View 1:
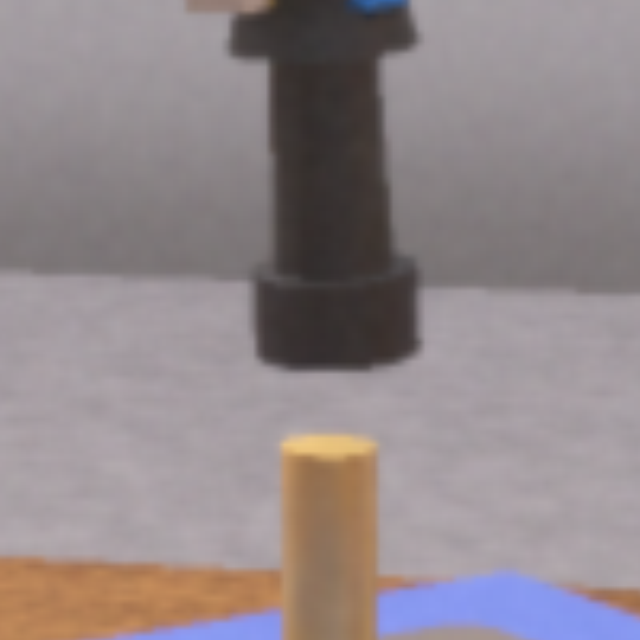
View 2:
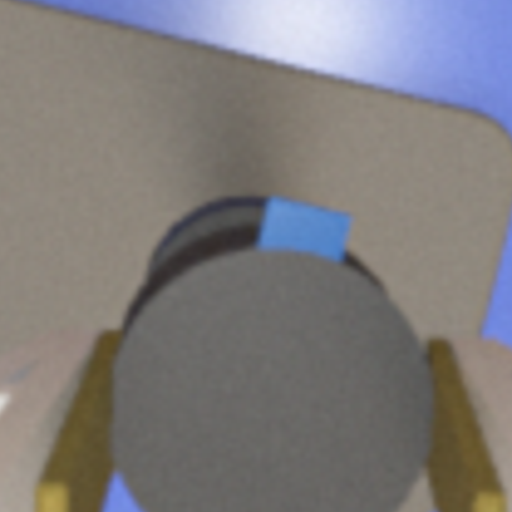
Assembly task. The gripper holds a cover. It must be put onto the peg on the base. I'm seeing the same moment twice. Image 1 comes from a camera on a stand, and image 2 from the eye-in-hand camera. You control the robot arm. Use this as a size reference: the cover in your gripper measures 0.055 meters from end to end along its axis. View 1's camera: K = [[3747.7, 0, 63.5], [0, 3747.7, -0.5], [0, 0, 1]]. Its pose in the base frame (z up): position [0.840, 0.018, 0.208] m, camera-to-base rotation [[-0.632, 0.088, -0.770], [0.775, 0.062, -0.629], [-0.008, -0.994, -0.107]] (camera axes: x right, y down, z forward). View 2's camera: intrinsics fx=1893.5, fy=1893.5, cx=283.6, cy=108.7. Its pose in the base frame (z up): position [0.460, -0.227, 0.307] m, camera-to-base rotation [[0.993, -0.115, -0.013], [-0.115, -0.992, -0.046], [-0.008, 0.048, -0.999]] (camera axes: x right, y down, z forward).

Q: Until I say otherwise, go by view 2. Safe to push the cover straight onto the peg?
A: No. Swing the cover's tail end 3.7 degrees to the left, pivoting on its leading end. Shift the cover 0.6 mm to the left and 2.1 mm toward the bottom of the picture. Then guide it straight on.
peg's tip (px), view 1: [329, 445]
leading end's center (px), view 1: [338, 352]
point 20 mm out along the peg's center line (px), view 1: [329, 293]
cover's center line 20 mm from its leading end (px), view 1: [330, 199]
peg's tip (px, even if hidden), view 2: [242, 299]
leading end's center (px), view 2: [244, 296]
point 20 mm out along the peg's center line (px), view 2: [236, 329]
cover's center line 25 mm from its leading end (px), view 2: [254, 339]
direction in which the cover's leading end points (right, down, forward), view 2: [-0.06, -0.06, 1.00]
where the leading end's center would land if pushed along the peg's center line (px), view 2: [248, 280]
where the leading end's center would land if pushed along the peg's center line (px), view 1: [338, 449]
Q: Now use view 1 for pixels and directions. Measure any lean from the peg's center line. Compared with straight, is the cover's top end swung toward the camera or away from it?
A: The top end is swung toward the camera.
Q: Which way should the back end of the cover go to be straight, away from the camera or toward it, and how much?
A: Away from the camera, 2.5 degrees.
